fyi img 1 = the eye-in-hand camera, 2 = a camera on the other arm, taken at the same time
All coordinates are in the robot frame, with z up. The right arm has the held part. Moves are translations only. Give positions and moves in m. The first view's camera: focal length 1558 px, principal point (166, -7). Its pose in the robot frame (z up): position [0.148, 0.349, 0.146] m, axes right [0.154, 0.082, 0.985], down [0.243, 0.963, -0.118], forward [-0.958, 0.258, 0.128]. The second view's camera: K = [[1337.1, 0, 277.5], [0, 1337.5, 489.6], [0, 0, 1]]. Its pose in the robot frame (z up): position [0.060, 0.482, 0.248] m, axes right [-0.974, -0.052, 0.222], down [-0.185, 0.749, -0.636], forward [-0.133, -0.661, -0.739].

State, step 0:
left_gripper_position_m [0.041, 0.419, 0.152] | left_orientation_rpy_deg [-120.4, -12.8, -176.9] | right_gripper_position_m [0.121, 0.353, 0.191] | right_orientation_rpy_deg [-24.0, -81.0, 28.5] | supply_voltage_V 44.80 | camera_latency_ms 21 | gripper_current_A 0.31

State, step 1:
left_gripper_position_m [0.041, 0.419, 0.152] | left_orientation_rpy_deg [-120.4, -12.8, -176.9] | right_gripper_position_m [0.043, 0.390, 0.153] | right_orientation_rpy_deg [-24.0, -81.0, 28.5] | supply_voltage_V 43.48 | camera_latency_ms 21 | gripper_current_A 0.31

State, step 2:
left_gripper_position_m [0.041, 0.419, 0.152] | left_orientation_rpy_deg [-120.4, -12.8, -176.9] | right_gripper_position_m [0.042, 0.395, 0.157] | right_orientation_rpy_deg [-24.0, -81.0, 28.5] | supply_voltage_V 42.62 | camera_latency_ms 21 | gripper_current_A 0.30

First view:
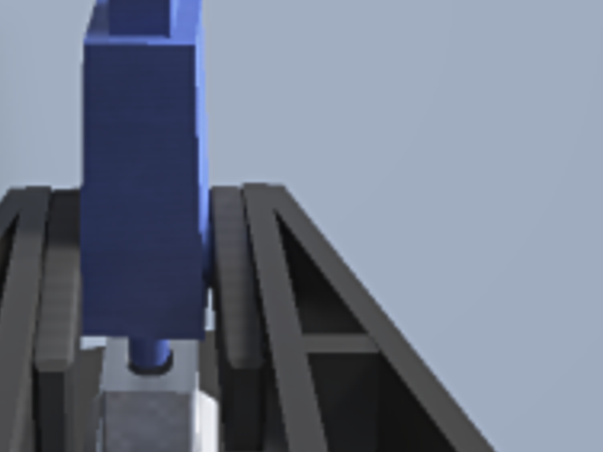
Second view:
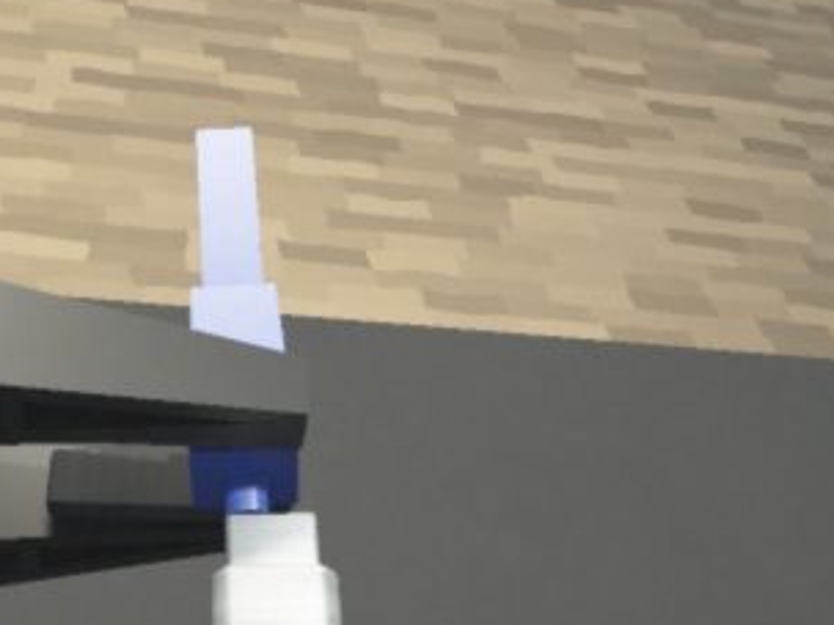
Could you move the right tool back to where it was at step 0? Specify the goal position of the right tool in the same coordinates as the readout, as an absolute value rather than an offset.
[0.121, 0.353, 0.191]
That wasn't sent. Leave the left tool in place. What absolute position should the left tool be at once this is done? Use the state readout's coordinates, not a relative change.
[0.041, 0.419, 0.152]
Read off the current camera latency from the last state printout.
21 ms
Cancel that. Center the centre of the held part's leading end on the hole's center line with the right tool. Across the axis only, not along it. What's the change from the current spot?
[-0.002, 0.000, 0.000]
